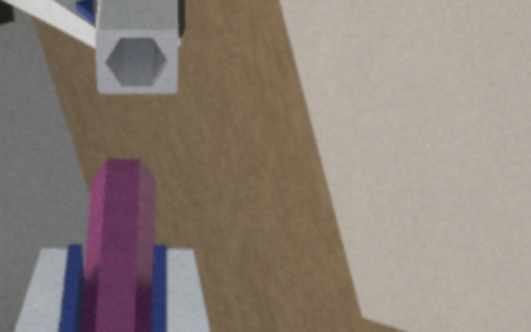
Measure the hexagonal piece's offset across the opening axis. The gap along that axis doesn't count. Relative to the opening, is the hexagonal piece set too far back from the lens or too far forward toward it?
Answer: Too far forward toward the lens, 1 mm.
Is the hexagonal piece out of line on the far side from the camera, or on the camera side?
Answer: On the camera side, 1 mm.
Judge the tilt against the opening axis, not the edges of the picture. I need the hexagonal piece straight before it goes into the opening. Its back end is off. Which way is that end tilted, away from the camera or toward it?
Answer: Away from the camera.
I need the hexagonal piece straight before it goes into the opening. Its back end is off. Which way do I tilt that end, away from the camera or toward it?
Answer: Toward the camera.
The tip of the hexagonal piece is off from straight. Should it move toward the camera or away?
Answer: away
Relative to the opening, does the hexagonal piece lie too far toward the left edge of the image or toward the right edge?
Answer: It lies too far toward the left edge.
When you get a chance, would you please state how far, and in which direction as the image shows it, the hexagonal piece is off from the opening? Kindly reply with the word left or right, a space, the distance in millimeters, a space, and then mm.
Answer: left 1 mm
